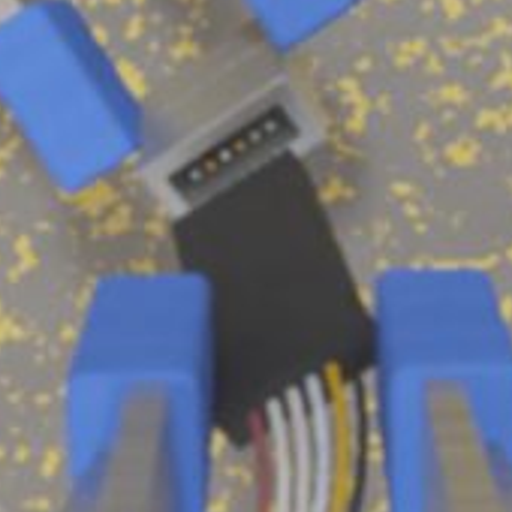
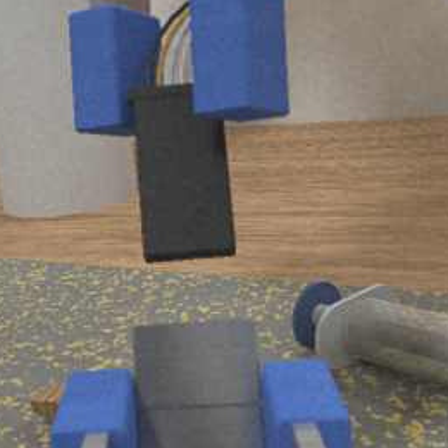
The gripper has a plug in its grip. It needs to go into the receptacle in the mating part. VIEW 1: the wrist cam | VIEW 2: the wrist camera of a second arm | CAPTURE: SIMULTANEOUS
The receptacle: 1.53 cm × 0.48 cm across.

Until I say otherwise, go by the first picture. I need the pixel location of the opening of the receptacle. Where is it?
(233, 156)
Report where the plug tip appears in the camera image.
(239, 197)
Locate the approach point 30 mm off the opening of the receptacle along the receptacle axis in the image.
(248, 288)
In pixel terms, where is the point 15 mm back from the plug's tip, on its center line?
(268, 284)
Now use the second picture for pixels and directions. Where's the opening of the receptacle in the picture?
(194, 321)
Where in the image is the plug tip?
(190, 256)
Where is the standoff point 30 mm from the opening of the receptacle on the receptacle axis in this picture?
(184, 138)
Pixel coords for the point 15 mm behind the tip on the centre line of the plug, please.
(183, 170)
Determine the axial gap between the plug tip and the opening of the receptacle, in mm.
11
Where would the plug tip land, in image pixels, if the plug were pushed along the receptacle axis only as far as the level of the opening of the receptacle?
(193, 321)
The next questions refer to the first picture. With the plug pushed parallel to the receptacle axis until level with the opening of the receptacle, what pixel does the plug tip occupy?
(234, 156)
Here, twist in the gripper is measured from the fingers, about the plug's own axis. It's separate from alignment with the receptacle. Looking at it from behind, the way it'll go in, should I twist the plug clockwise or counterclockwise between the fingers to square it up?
clockwise
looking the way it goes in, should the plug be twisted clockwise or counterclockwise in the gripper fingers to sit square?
clockwise
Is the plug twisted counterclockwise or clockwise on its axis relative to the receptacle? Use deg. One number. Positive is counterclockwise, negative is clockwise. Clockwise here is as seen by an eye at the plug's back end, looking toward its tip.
-1
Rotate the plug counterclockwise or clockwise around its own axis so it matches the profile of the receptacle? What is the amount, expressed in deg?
1° counterclockwise
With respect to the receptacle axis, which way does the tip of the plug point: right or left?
Left
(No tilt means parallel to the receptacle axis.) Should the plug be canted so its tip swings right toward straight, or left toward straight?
Right
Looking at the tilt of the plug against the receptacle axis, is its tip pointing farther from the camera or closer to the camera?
Closer
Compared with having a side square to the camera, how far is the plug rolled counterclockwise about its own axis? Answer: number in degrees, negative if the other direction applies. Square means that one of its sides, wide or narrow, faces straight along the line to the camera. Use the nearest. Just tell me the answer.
17
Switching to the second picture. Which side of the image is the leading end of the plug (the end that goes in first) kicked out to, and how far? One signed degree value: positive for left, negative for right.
-2°
